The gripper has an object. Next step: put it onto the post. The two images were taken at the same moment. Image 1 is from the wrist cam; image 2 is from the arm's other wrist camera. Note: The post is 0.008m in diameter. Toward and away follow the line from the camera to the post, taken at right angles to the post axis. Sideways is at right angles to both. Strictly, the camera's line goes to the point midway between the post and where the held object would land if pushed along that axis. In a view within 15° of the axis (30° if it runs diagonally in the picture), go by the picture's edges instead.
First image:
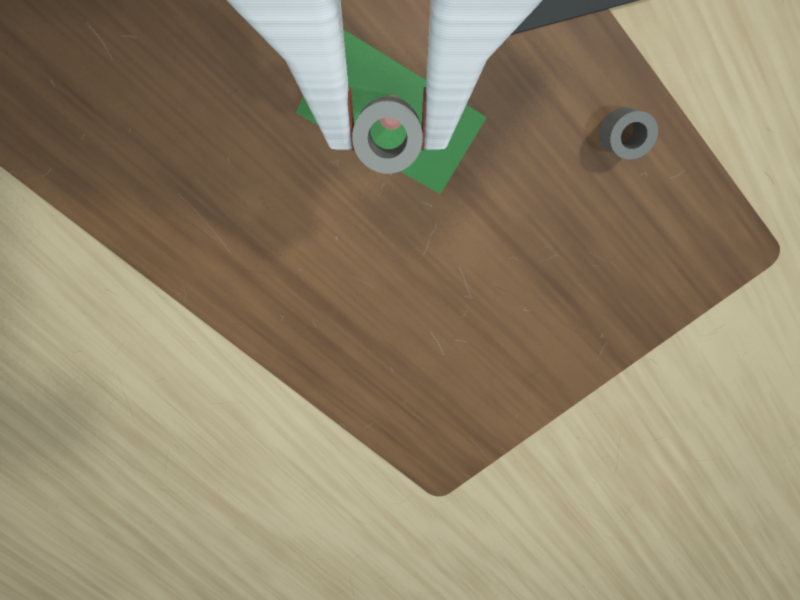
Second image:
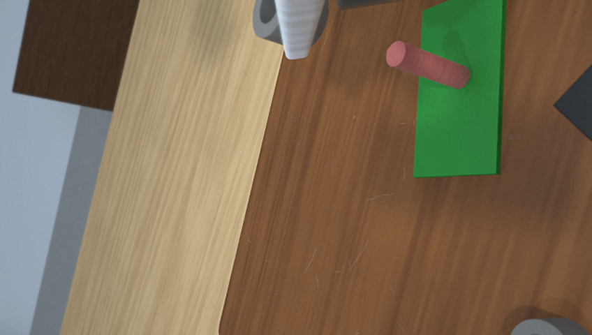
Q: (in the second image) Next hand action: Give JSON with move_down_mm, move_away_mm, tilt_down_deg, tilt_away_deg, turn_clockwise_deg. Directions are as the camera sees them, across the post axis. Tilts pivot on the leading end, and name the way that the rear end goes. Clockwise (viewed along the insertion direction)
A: {"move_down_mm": 0.6, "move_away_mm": -0.1, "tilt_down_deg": 0, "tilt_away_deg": 0, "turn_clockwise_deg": 0}

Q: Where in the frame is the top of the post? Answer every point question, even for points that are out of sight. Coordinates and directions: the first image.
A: (391, 117)

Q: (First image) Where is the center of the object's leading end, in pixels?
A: (388, 130)

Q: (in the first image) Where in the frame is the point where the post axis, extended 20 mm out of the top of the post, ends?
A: (390, 126)

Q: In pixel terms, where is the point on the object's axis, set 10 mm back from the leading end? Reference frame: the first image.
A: (387, 136)

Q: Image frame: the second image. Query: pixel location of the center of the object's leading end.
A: (309, 19)

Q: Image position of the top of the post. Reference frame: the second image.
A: (391, 52)

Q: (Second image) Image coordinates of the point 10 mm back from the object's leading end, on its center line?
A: (278, 8)

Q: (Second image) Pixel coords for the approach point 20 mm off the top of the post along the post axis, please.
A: (341, 33)

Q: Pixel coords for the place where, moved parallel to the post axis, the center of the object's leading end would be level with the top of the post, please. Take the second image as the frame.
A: (392, 50)

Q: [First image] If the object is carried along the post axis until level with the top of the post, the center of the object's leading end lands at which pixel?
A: (390, 115)
